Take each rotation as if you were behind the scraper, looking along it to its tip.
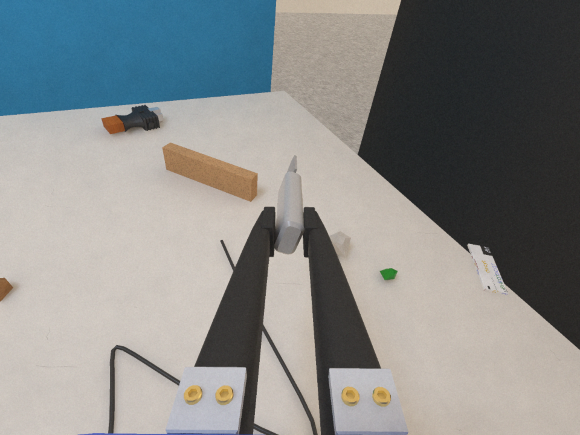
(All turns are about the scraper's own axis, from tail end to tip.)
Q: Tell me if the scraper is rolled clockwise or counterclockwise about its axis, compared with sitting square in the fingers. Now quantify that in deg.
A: Clockwise, 20 degrees

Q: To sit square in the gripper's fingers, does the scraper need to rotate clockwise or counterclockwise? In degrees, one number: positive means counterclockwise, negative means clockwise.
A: 20
